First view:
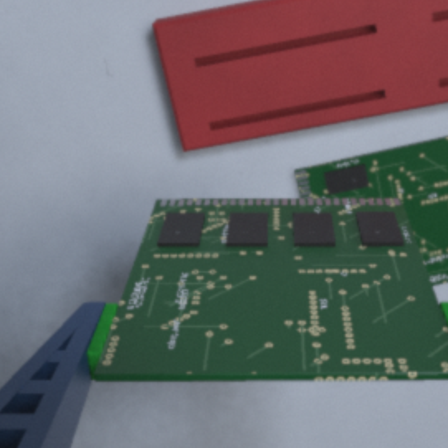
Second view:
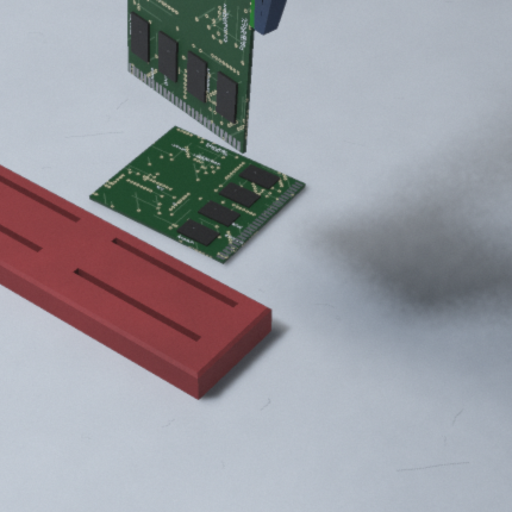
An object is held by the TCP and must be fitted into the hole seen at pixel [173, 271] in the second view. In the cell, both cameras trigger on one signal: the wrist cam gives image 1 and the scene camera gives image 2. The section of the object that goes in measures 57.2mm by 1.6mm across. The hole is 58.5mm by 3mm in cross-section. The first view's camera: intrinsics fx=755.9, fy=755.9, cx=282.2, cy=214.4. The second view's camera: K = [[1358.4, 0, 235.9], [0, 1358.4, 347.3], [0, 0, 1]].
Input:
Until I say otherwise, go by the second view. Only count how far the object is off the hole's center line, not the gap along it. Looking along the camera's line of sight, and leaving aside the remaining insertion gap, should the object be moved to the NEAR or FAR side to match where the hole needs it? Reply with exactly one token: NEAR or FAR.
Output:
FAR
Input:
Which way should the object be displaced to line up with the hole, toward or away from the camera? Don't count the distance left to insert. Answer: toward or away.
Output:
away
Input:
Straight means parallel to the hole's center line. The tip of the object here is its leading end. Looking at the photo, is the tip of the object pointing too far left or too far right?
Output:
It's pointing too far left.
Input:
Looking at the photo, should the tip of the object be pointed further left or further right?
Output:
It should be pointed further right.
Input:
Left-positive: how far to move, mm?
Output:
6.4 mm
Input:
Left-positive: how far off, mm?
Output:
-6.4 mm
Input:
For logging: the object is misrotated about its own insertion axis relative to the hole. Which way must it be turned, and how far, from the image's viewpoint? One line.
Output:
counterclockwise 10 degrees
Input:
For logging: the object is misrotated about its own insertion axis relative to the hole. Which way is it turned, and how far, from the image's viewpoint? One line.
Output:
clockwise 10 degrees
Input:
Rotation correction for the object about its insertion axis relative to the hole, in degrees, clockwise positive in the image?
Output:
-10
